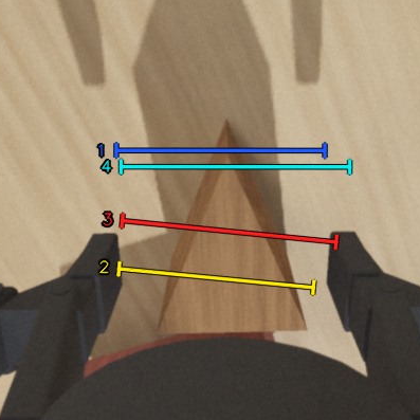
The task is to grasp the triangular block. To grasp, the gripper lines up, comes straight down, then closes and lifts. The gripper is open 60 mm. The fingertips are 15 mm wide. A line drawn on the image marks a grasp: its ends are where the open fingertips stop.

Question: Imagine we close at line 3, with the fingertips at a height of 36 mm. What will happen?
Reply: It's held firmly, and lifts cleanly.
